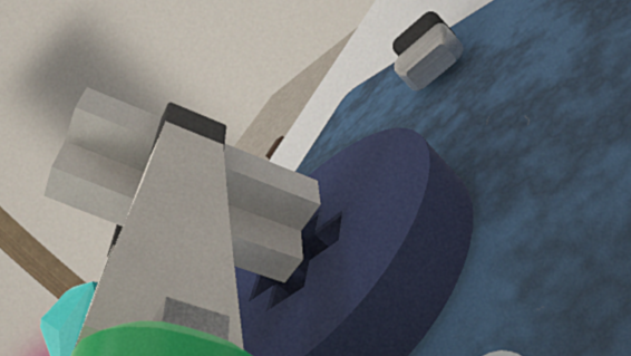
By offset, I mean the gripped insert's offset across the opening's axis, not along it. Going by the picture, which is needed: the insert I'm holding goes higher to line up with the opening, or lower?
lower

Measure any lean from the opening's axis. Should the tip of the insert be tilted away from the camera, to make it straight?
No

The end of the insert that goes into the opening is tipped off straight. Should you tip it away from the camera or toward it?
toward

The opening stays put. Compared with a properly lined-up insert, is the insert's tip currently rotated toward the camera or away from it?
The tip is rotated 3.1° away from the camera.

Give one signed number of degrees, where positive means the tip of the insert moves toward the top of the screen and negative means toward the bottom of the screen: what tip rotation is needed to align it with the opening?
-20.5

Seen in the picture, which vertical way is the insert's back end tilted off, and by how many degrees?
Down, 20.5°

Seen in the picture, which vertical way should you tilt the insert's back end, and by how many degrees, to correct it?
Up, 20.5°

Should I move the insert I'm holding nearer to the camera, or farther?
I should move it nearer.
